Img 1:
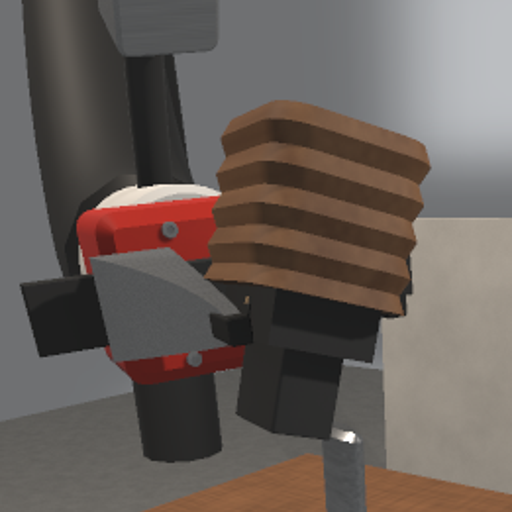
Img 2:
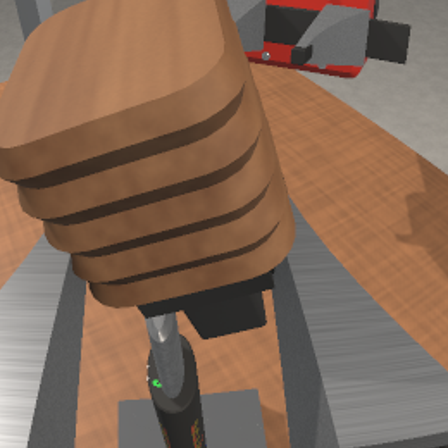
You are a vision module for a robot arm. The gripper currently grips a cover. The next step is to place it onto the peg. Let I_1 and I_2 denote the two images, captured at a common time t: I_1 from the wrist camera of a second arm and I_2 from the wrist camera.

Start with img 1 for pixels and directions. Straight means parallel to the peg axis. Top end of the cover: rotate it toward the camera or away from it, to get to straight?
Toward

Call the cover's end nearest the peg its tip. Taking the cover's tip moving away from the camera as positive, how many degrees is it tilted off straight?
-8°

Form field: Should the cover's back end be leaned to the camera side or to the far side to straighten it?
The back end should be leaned 8° to the camera side.

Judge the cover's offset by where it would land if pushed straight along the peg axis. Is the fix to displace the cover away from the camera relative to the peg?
Yes

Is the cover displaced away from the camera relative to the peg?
No

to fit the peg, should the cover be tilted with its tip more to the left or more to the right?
right

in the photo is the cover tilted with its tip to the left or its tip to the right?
left

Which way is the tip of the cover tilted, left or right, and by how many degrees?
Left, 13 degrees

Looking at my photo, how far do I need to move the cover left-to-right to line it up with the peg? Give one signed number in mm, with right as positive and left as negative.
+16.7 mm

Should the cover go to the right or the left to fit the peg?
It should go to the right.

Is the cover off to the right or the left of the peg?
It's off to the left.
